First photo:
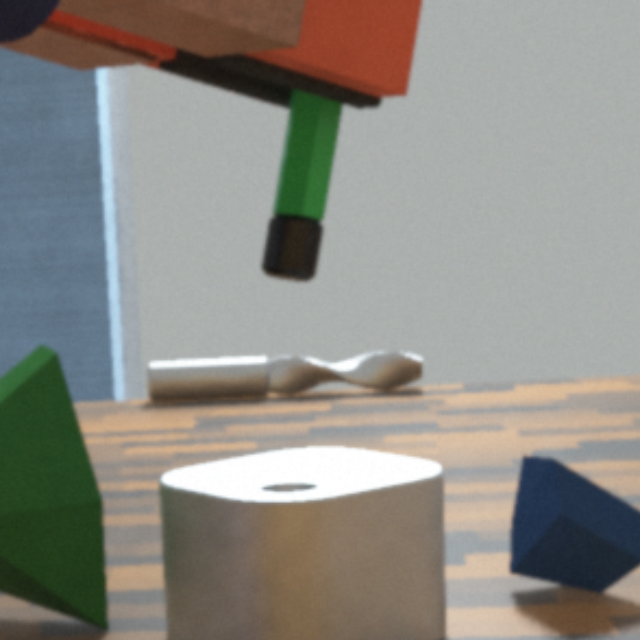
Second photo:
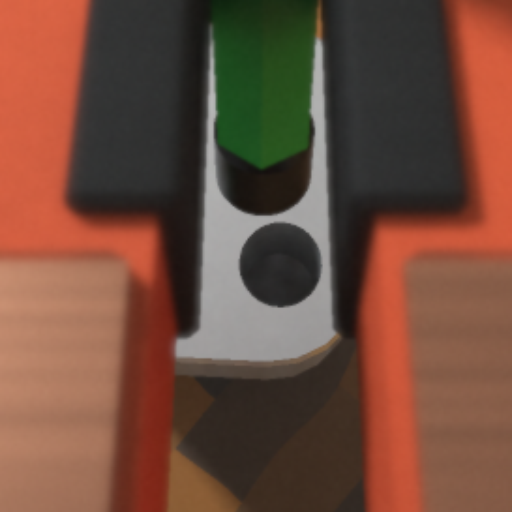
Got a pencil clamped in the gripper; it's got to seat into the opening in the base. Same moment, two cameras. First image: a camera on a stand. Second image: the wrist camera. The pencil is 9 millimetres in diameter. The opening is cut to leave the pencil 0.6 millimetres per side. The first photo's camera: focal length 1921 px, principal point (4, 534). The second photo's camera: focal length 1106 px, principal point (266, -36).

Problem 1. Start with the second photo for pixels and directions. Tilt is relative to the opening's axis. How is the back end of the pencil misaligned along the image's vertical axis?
Tilted up
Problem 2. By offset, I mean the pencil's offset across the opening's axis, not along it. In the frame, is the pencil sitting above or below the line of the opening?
Above
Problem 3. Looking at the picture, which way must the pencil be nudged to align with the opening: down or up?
Down
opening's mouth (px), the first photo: (289, 487)
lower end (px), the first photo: (287, 278)
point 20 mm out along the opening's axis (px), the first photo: (284, 366)
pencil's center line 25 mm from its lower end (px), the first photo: (313, 124)
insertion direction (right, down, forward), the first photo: [0.07, 0.98, 0.20]
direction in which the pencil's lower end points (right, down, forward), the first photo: [-0.16, 0.99, 0.06]
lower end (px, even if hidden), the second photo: (263, 177)
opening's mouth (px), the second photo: (280, 264)
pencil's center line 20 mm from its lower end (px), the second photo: (264, 58)
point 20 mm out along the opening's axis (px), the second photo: (282, 235)
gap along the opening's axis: 34.0 mm
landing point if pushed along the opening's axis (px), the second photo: (264, 238)
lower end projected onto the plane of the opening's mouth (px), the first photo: (294, 483)
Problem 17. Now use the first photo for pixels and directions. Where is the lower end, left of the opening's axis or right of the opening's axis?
right
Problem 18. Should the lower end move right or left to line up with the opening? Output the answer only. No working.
left
